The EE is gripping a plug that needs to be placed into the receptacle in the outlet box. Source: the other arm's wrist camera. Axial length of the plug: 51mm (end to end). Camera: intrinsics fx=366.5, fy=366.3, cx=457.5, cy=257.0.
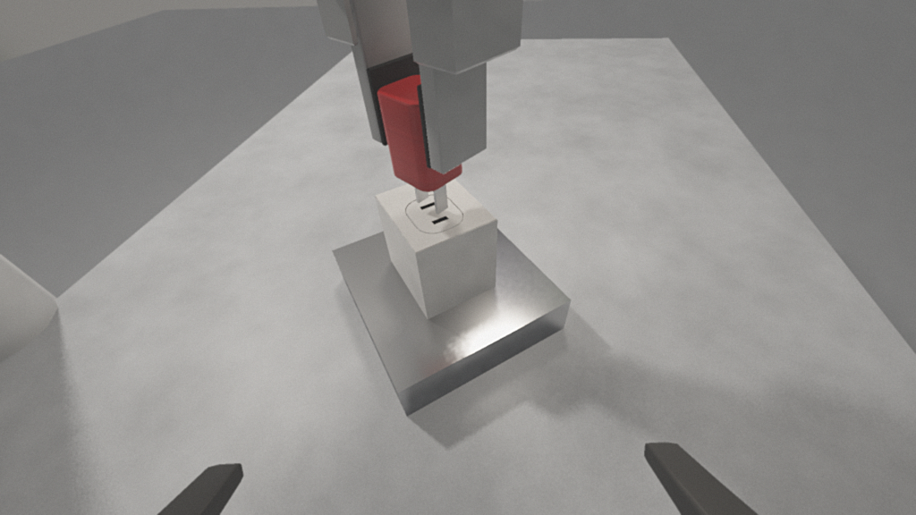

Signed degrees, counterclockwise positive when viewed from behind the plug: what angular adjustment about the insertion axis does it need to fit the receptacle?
-16.6
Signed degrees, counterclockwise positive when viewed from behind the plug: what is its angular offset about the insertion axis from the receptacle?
+16.6
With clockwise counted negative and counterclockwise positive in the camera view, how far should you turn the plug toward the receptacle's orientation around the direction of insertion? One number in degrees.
-16.6°
